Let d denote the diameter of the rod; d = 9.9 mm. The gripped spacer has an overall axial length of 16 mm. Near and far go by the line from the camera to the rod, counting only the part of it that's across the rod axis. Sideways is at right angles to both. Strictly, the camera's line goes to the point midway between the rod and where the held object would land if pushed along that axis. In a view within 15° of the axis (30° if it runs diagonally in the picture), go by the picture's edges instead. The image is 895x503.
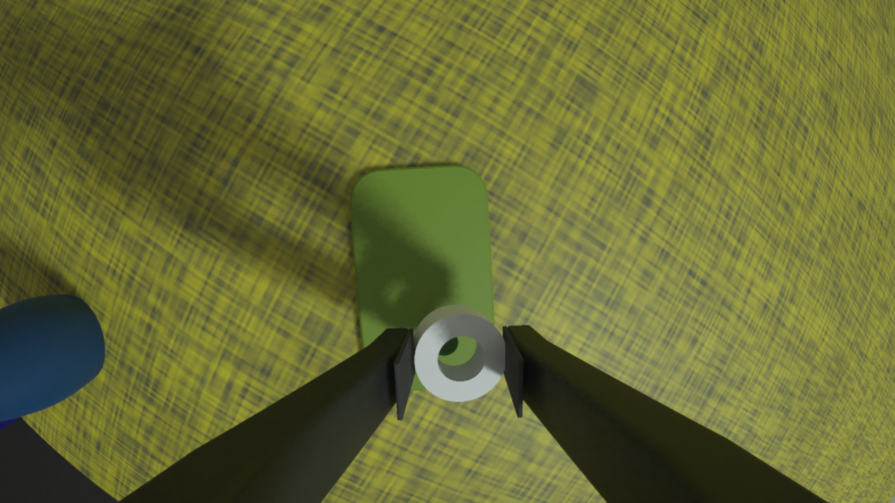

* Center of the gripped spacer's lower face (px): [454, 345]
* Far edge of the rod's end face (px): [449, 352]
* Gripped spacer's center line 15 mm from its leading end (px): [461, 358]
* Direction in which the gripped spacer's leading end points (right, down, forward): [-0.12, -0.06, 0.99]
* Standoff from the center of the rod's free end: 3 mm
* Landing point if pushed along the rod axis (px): [453, 343]
